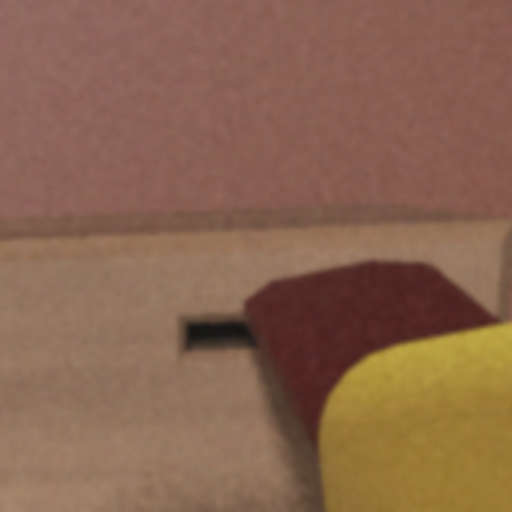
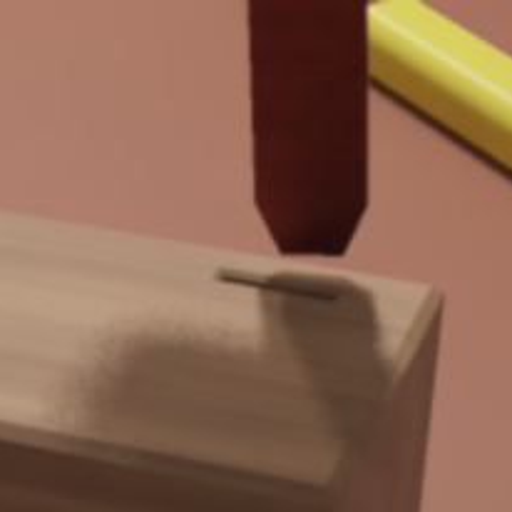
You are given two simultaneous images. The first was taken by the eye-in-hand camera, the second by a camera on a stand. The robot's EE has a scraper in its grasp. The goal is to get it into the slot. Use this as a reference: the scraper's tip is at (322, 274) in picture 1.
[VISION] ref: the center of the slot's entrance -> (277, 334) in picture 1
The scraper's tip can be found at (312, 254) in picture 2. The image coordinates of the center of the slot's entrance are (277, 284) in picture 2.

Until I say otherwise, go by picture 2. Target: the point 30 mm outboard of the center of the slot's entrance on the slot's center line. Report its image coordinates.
(291, 69)
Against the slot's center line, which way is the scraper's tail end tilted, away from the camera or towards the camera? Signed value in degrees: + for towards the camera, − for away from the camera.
5
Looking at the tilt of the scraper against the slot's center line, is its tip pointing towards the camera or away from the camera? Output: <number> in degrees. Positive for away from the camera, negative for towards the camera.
5
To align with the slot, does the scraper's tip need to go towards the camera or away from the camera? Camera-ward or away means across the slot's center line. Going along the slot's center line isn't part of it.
Towards
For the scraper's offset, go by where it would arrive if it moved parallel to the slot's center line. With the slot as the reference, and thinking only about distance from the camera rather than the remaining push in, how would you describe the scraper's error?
Further from the camera than the target
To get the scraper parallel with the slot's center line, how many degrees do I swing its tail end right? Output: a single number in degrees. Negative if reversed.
5
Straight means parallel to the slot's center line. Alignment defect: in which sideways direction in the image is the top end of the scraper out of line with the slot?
Left
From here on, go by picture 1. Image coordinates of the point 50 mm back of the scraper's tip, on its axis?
(454, 430)
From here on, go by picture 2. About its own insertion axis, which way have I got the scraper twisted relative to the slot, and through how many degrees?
Counterclockwise, through 9 degrees.
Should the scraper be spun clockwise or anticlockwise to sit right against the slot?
clockwise
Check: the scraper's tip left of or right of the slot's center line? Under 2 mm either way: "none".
Right
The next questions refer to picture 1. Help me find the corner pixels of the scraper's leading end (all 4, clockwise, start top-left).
(271, 280), (372, 259), (373, 269), (272, 289)
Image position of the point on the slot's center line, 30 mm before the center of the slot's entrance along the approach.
(358, 380)
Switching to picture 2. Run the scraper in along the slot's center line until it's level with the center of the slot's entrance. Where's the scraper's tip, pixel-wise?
(311, 271)
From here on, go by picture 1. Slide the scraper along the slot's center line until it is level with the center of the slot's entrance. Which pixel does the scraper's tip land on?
(315, 272)
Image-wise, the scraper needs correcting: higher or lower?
Lower
